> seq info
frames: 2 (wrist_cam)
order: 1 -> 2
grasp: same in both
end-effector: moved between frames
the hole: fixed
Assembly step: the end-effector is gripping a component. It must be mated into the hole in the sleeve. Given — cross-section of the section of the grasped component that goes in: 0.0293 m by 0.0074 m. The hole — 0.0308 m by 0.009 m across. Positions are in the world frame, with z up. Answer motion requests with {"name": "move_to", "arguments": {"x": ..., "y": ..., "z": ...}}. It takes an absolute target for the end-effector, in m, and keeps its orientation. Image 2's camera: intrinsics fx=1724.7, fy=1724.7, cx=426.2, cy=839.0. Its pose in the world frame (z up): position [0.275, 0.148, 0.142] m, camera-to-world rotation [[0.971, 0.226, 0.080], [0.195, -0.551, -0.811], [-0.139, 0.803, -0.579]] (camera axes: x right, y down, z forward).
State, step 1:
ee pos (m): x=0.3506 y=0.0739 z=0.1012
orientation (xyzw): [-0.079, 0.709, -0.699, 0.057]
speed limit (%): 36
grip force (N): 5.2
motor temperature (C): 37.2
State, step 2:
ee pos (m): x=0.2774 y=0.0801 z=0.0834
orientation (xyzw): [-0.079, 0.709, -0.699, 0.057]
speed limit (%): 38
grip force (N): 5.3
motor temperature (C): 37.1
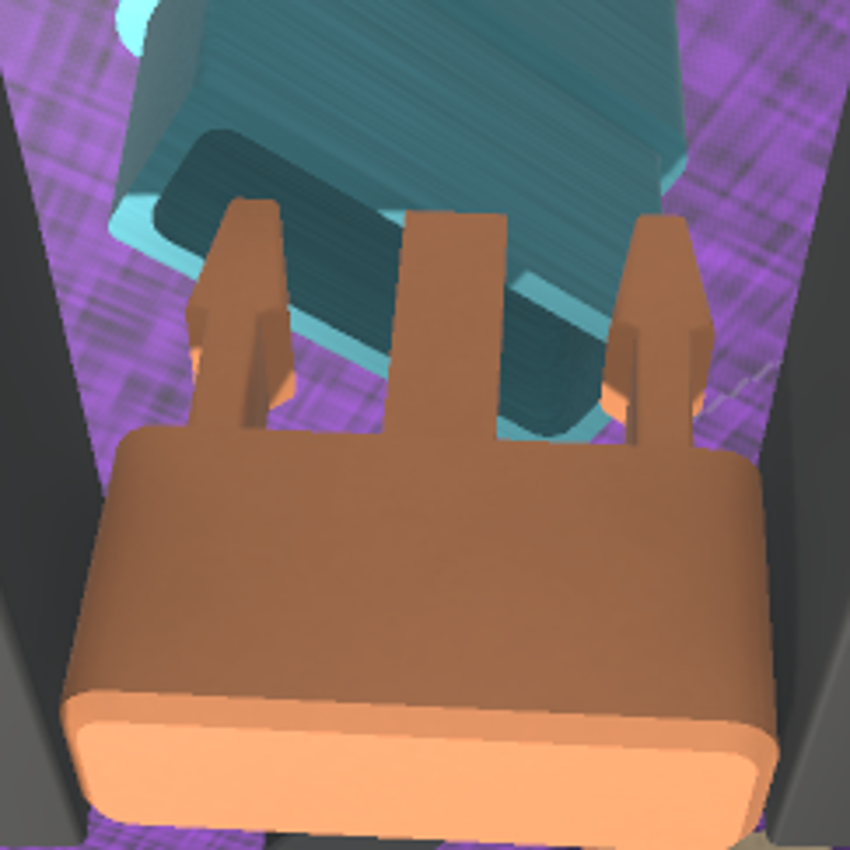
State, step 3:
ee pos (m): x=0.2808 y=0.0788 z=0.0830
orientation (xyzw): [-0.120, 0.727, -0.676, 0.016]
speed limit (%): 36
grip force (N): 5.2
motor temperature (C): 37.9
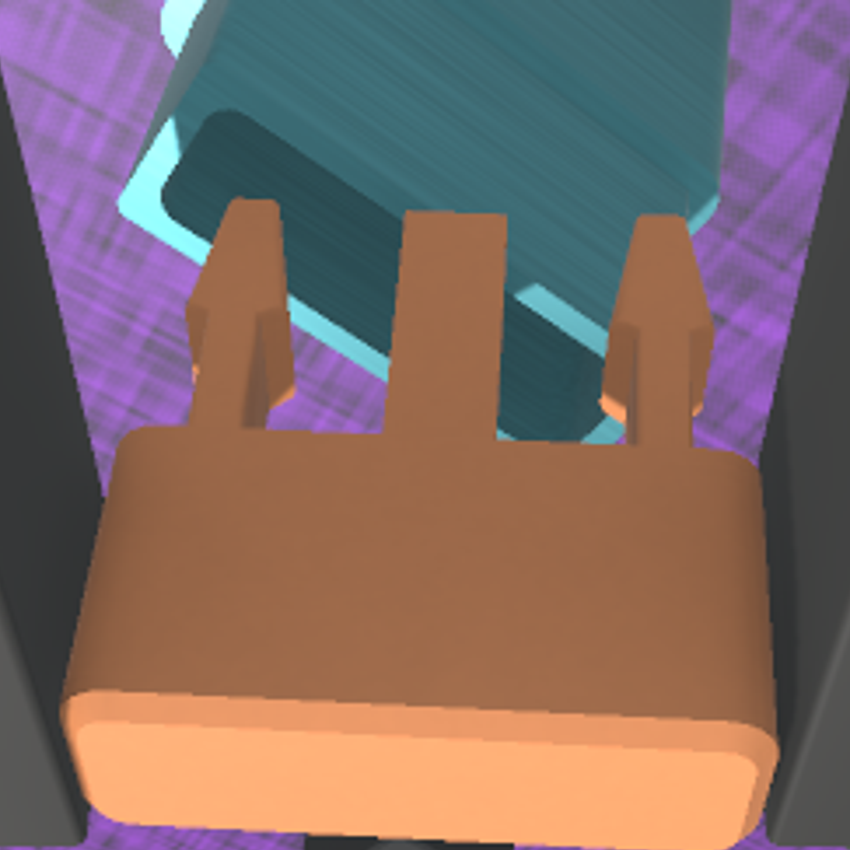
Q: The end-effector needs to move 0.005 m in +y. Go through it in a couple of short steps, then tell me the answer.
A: Now at x=0.2808 y=0.0788 z=0.0830
Move by x=0.0000 y=0.0050 z=0.0000
x: 0.2808 + 0.0000 = 0.2808
y: 0.0788 + 0.0050 = 0.0838
z: 0.0830 + 0.0000 = 0.0830
Answer: {"name": "move_to", "arguments": {"x": 0.2808, "y": 0.0838, "z": 0.0830}}
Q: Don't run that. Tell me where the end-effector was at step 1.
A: x=0.3506 y=0.0739 z=0.1012
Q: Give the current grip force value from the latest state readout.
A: 5.2 N
